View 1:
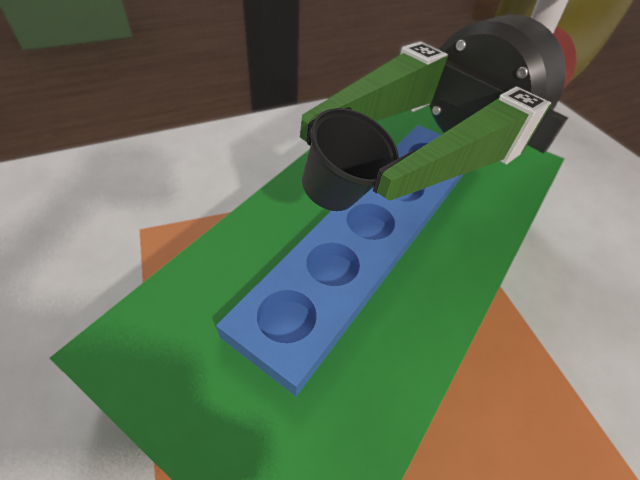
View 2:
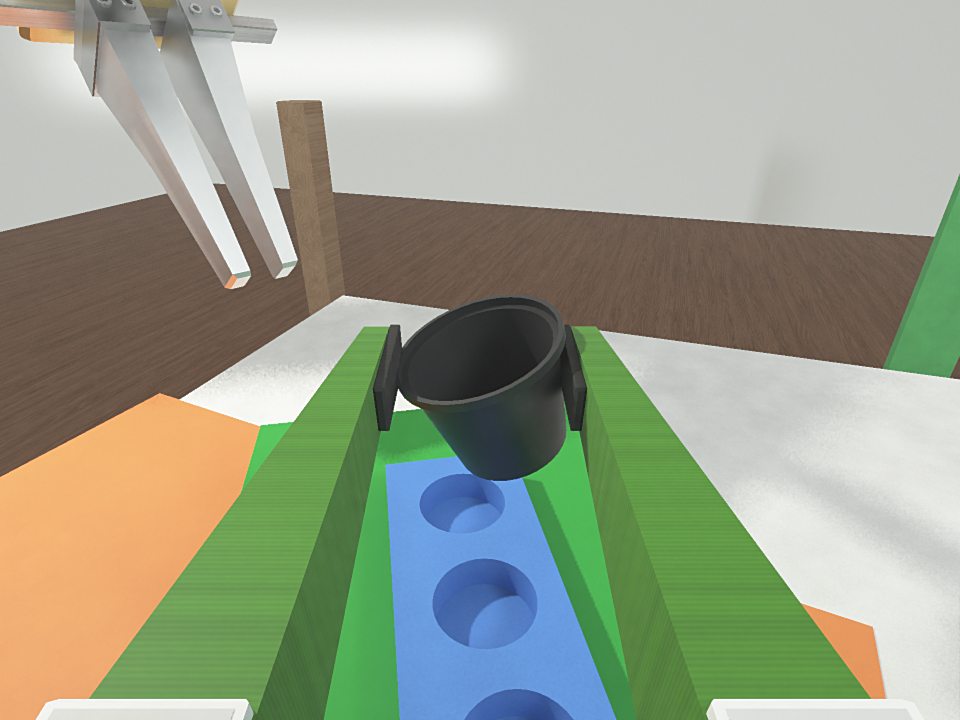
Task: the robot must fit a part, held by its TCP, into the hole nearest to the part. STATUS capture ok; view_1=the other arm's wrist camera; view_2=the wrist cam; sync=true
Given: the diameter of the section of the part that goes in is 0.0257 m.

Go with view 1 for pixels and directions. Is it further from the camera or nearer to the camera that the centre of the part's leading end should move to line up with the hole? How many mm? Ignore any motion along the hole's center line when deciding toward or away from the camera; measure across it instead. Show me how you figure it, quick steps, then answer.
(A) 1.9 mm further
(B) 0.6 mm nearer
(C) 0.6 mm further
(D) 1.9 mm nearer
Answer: View 1: bottom at [329, 186], hole at [333, 263]
View 2: bottom at [511, 437], hole at [485, 600]
Let g be the gap along the axis, d the offset away from view 1's camera, and s the offset to the right in view 1
s ≈ -6.2 mm
In view 1 it looks 32.9 mm out along the axis: 0.6 g + 0.8 d + 0.02 s = 32.9
In view 2 it looks 34.6 mm out along the axis: 0.62 g - 0.59 d - 0.51 s = 34.6
Solving: g = 52.5 mm, d = 1.9 mm
So: D

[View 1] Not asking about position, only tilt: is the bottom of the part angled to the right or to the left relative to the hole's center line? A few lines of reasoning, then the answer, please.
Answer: Bottom at [329, 186]
20 mm back along its center line: [348, 156]
If it were straight, that would be at [333, 149]
The difference has a component of 15.8 px to the right
At about 2.53 px/mm, that's 15.8 / 2.53 = 6.2 mm
Its top leans asin(6.2 / 20) = 18° that way, so its bottom points to the left
So: Left

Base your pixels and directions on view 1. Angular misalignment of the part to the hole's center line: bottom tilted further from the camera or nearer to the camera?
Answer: Further

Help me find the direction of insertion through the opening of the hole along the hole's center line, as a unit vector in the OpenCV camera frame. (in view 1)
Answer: [-0.06, 0.63, 0.77]

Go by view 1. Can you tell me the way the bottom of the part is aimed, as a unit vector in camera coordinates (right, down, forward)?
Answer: [-0.36, 0.48, 0.80]

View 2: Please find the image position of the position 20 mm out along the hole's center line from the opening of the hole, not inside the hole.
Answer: [485, 547]

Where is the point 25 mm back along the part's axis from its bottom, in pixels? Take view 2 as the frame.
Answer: [479, 353]

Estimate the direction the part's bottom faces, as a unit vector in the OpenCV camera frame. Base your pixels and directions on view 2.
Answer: [0.30, 0.77, 0.56]

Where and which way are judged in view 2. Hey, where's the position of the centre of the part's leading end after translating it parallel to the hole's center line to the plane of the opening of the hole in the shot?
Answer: [506, 592]

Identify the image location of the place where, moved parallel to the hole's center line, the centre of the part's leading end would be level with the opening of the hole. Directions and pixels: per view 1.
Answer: [322, 259]
